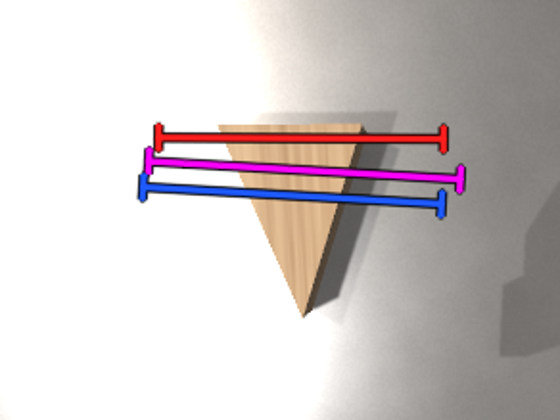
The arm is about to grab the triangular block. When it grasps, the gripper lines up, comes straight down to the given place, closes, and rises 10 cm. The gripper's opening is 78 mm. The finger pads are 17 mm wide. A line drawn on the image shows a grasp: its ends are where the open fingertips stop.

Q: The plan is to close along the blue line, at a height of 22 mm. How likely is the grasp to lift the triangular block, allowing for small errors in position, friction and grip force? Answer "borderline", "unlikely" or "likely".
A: unlikely
